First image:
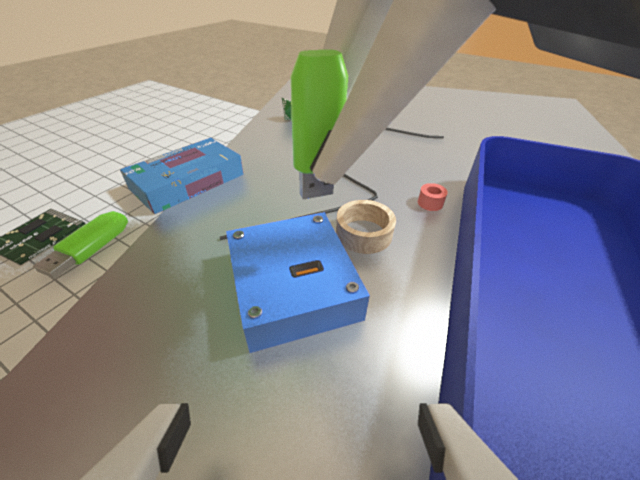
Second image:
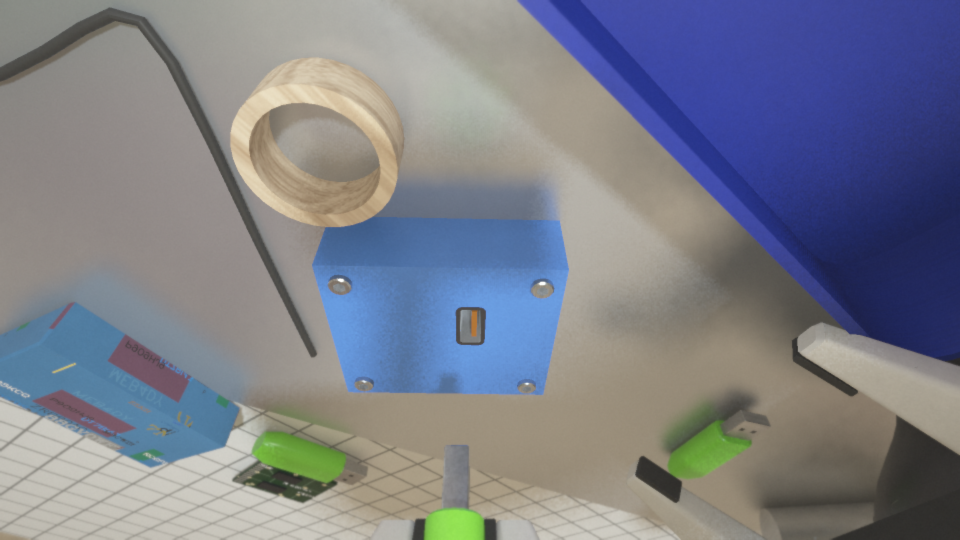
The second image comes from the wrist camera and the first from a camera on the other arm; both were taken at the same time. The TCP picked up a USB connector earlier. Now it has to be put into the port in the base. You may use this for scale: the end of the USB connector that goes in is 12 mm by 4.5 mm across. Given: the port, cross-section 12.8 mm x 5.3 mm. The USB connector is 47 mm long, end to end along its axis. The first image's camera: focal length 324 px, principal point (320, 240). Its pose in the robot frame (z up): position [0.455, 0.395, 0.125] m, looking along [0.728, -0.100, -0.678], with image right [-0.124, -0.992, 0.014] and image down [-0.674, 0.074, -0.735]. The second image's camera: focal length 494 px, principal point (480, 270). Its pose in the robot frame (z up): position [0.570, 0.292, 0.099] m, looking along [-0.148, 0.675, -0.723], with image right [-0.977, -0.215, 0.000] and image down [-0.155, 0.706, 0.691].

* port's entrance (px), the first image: (306, 268)
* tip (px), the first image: (316, 194)
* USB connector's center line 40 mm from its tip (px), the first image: (319, 78)
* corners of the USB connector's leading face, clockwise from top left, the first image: (299, 193), (329, 188), (333, 194), (302, 200)
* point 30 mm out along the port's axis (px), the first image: (305, 215)
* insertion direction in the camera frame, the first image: [-0.01, 0.73, 0.68]
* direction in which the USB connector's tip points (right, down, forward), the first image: [-0.03, 0.74, 0.67]
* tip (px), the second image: (457, 459)
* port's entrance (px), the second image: (470, 326)
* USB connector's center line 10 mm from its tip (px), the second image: (456, 514)
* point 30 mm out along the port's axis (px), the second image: (468, 437)
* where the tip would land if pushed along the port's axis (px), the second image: (462, 313)
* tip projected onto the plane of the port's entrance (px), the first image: (315, 263)
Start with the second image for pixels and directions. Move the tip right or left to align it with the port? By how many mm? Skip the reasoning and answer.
right, 2.0 mm
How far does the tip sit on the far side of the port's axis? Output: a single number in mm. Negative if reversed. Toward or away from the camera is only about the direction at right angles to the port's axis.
-5.0
